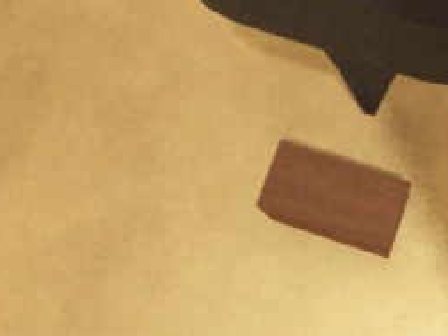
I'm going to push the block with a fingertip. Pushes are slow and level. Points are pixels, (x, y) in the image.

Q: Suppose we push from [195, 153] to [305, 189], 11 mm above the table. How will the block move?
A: It slides along with almost no turn.

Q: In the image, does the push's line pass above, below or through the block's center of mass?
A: Through it

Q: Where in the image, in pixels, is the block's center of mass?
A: [337, 202]

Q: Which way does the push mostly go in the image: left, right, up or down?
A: right
